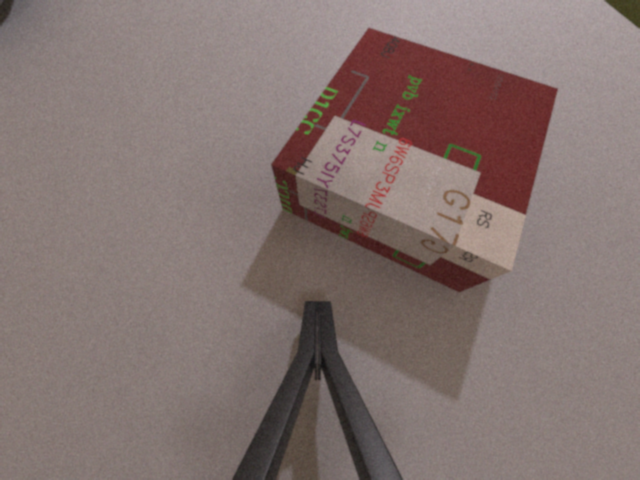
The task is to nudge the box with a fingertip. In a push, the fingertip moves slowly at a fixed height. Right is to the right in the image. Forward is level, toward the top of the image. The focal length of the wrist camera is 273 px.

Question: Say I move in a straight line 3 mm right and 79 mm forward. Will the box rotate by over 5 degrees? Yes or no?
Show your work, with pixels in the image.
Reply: The push goes from (317, 308) to (323, 181).
In the image, it goes mostly up.
The center of mass is at (411, 152). Projected to the push's height, it's at (405, 164).
The push's line passes left of the center of mass.
Pushing up, left of the center of mass, turns it clockwise.
Answer: Yes
